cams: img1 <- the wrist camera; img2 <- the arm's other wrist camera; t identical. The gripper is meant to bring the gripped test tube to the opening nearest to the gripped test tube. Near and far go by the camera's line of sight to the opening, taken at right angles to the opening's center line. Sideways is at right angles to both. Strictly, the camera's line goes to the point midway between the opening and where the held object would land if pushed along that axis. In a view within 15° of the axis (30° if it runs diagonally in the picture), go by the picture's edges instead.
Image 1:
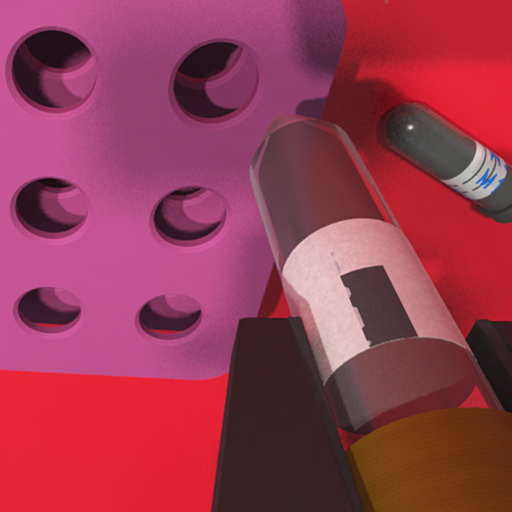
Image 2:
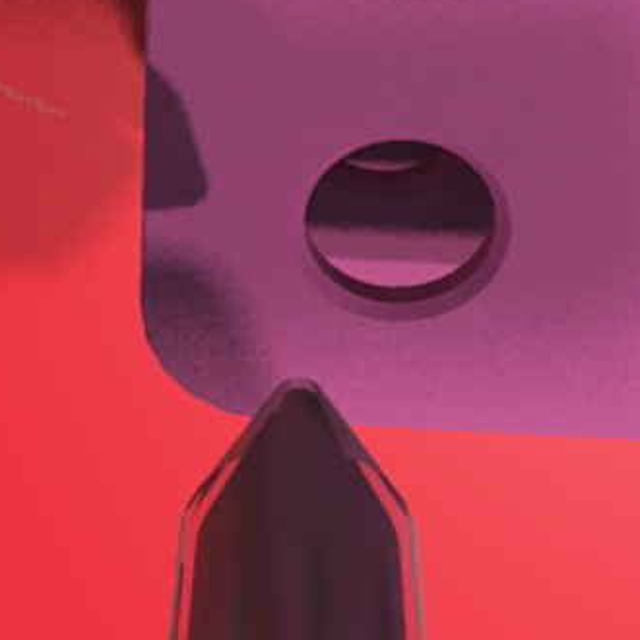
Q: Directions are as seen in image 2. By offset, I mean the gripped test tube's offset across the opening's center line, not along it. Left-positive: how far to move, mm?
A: -9.0 mm

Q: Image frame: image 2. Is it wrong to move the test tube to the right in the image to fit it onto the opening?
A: No

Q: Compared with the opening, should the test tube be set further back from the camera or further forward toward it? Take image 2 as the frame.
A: Further forward
